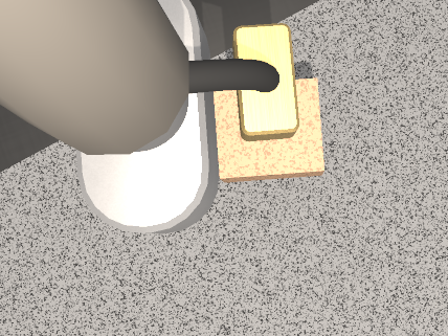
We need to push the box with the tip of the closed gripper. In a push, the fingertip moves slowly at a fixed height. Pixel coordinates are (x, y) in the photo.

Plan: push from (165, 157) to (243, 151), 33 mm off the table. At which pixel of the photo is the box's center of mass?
(269, 132)

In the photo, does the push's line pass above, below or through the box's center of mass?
Below it

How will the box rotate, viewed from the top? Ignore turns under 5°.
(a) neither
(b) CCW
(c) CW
b
